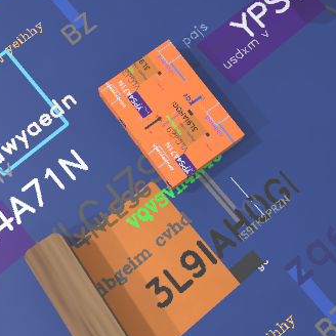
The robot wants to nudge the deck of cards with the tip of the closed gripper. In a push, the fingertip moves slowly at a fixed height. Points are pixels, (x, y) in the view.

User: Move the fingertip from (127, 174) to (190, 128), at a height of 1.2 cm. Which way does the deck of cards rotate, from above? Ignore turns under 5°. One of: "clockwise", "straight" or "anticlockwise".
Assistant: anticlockwise
